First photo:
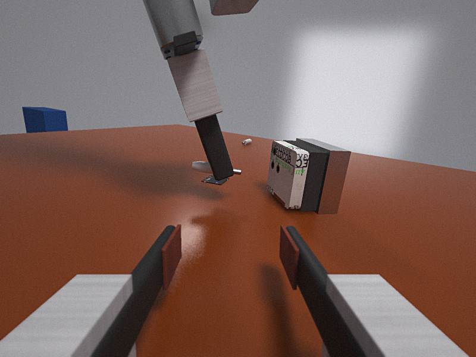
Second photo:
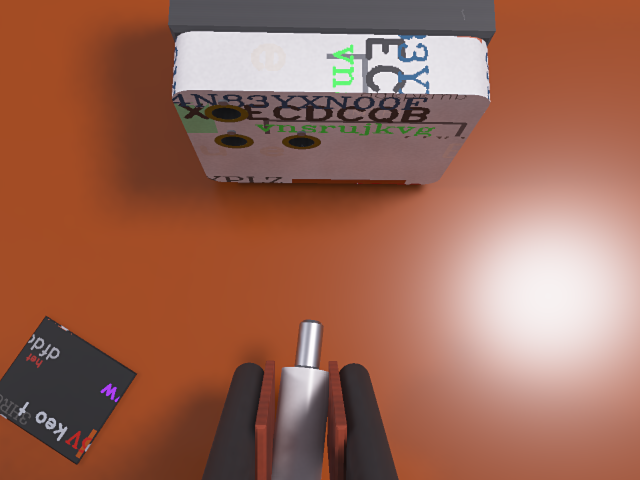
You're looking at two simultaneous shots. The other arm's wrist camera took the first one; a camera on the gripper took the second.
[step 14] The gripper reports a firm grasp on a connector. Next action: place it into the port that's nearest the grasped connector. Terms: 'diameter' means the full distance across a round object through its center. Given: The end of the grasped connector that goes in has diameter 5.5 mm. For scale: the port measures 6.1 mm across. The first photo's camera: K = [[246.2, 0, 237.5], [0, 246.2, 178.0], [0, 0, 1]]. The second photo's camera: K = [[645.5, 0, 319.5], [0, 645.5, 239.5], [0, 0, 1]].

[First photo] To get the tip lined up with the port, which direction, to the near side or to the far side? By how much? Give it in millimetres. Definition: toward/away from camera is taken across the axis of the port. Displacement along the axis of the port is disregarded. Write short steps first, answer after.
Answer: The first photo: tip at (241, 172), port at (277, 168)
The second photo: tip at (312, 321), port at (301, 142)
Let g be the gap along the axis, d the offset away from the first photo's camera, and s the offset downward in the first photo
s ≈ 4.3 mm
In the first photo it looks 37.0 mm out along the axis: 0.92 g + 0.39 d = 37.0
In the second photo it looks 2.8 mm across the axis (right is positive): -0.96 d + 0.28 s = 2.8
Solving: g = 40.9 mm, d = -1.7 mm
=> 1.7 mm to the far side

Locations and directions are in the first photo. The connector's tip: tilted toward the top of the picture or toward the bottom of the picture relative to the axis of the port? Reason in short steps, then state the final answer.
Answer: Tip at (241, 172)
30 mm back along its center line: (211, 168)
If it were straight, that would be at (211, 172)
The difference has a component of 3.8 px toward the top of the picture
At about 1.01 px/mm, that's 3.8 / 1.01 = 3.8 mm
Its back end leans asin(3.8 / 30) = 7° that way, so its tip points toward the bottom of the picture
=> Down

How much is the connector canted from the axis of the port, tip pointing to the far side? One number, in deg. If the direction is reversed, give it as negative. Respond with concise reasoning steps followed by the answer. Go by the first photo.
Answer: If it were straight, the connector would be seen about 75° from end-on
It's seen about 79° from end-on
Its back end leans 79 - 75 = 4° to the far side, so its tip points to the near side
=> -4
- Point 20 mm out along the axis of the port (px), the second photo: (300, 226)
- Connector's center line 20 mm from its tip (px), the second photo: (301, 413)
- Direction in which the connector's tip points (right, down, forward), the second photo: [0.10, -0.94, 0.32]
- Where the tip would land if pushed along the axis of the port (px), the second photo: (313, 148)
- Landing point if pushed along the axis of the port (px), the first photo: (278, 172)

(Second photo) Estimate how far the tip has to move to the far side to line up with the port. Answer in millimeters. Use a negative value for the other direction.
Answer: -3.7
